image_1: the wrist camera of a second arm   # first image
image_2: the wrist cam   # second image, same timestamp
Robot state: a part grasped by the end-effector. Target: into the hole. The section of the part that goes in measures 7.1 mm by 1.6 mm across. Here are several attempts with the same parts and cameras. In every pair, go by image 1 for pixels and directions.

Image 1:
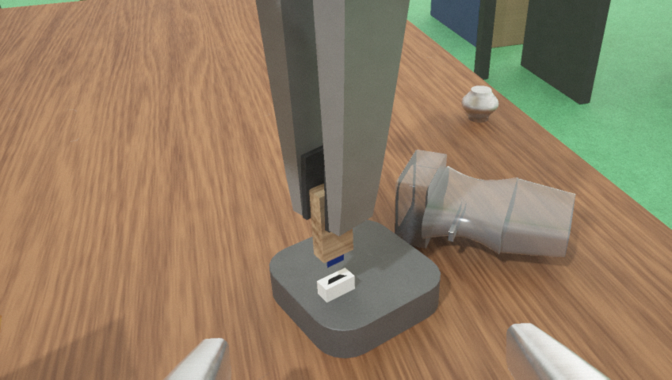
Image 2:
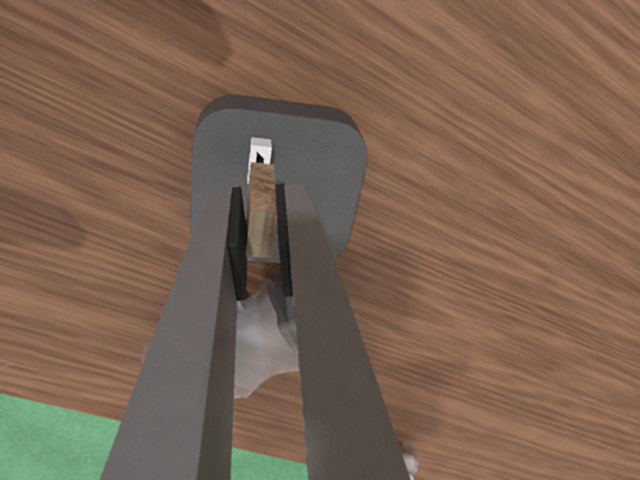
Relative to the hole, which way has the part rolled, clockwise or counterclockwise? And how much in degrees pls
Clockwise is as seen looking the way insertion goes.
0°
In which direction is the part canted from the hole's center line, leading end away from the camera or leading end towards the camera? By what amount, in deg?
0°
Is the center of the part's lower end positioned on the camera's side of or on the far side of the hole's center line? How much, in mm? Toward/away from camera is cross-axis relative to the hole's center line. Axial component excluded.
0 mm
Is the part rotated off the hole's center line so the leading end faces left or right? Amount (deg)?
0°
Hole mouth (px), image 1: (335, 278)
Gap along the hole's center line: 7 mm

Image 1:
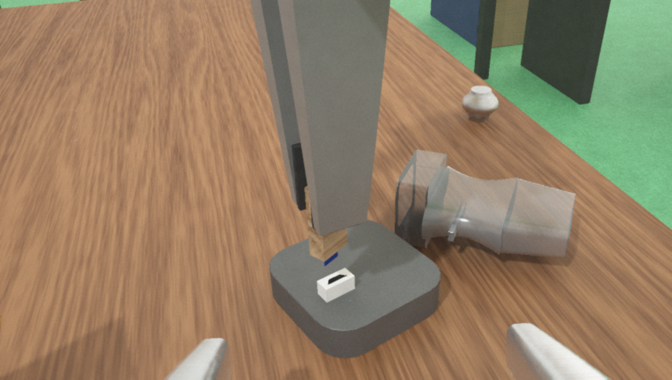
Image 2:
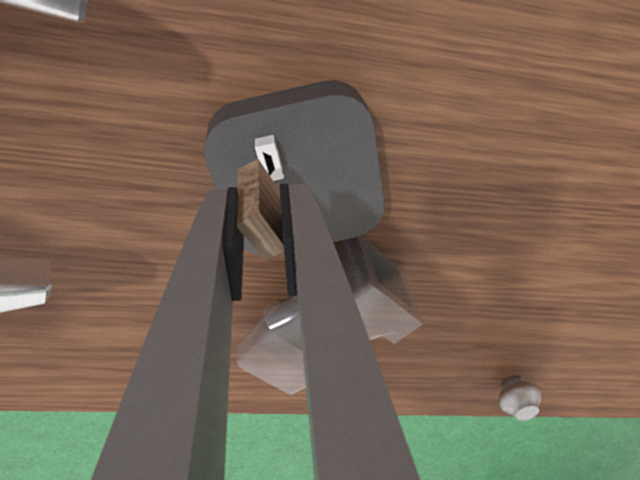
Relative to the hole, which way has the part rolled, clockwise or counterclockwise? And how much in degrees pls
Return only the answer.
Counterclockwise, 16°
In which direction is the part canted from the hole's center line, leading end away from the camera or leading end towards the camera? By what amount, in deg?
0°
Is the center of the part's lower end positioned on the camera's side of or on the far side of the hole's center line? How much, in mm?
Camera's side, 4 mm
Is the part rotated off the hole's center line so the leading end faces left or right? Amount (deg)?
0°
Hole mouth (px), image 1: (335, 278)
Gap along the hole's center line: 11 mm

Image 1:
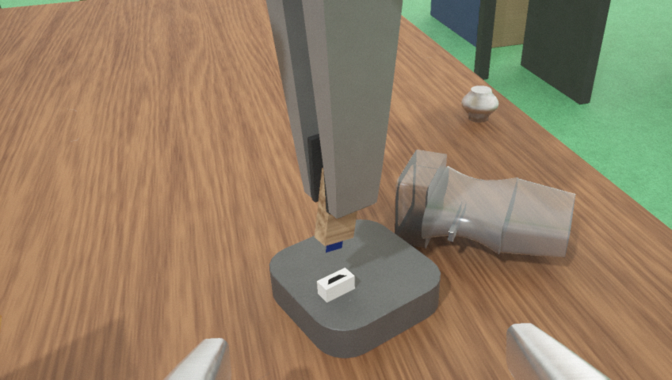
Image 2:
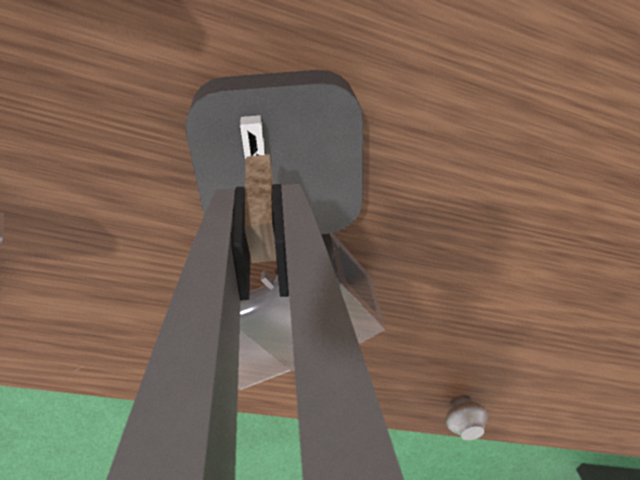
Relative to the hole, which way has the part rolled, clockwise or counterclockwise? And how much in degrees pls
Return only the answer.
Counterclockwise, 1°
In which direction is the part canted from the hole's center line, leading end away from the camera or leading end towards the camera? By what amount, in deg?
Towards, 5°
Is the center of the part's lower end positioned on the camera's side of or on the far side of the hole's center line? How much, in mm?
Far side, 2 mm
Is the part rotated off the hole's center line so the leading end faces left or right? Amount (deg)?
Left, 9°
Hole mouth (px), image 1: (335, 278)
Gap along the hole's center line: 11 mm

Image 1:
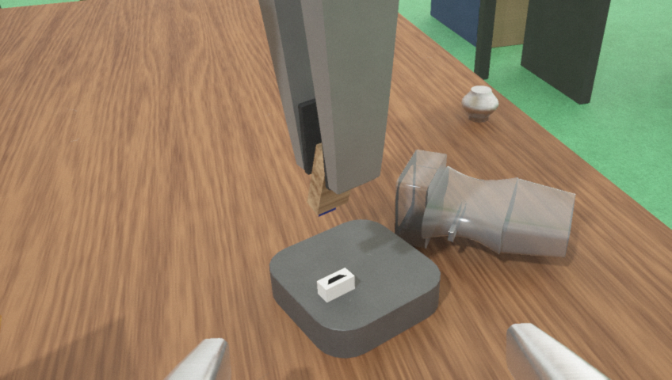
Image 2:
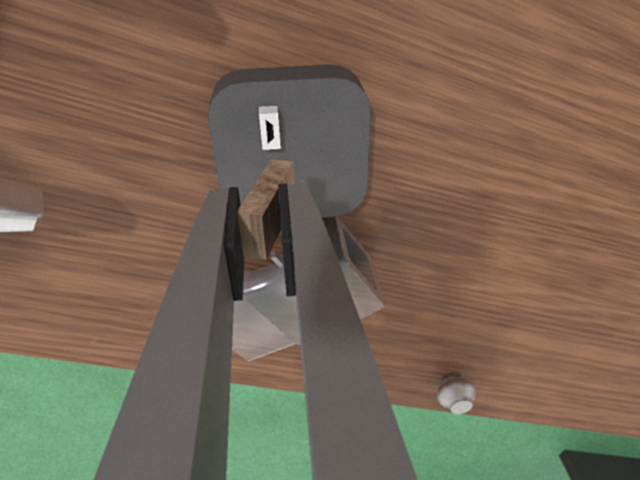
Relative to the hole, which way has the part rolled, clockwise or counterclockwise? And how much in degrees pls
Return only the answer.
0°
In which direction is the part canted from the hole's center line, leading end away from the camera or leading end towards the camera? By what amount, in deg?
Away, 16°
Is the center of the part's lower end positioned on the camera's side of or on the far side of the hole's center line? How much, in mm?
Far side, 4 mm
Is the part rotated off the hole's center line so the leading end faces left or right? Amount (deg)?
Left, 10°
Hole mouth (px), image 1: (335, 278)
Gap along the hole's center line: 26 mm

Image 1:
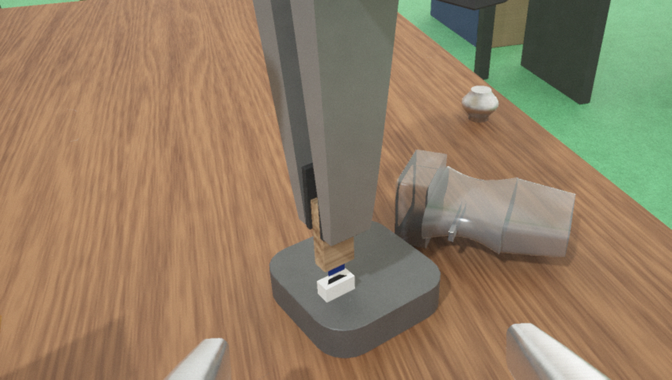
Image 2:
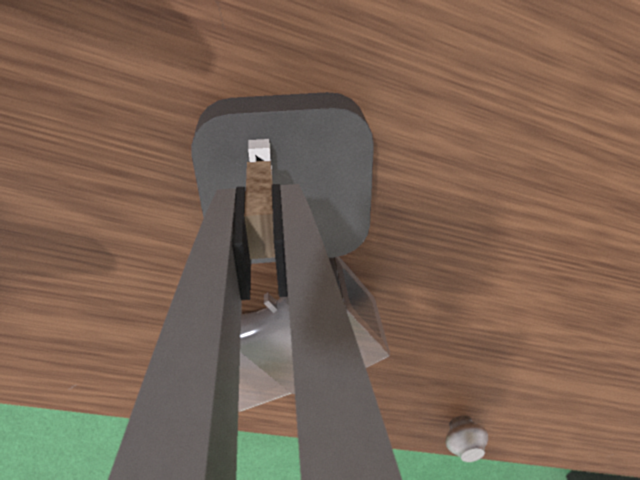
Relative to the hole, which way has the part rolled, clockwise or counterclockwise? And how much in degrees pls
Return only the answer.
0°
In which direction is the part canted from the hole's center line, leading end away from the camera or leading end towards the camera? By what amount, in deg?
0°
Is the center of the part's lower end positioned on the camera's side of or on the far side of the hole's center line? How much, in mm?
0 mm
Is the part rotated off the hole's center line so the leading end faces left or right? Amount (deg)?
0°
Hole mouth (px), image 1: (335, 278)
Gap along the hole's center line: 3 mm

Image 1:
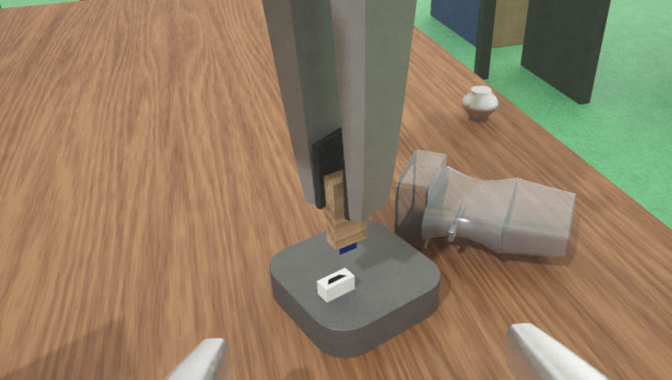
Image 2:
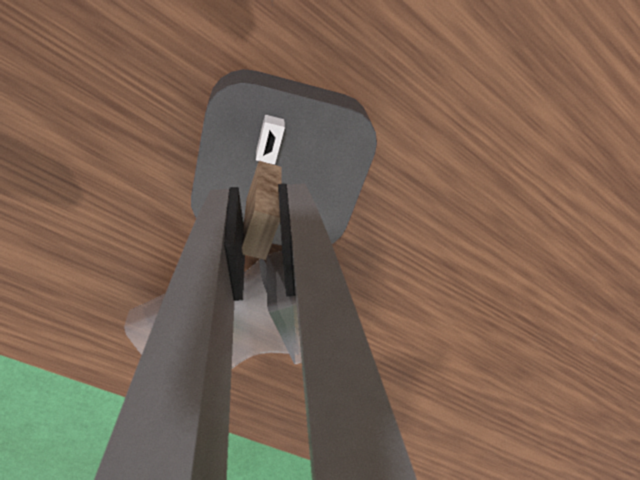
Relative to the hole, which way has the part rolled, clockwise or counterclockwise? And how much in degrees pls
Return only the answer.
Clockwise, 4°
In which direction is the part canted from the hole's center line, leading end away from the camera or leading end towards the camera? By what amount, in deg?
Away, 2°
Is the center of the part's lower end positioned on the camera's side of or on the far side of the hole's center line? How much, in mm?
Far side, 2 mm
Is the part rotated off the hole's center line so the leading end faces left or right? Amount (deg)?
0°
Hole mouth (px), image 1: (335, 278)
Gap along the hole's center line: 11 mm
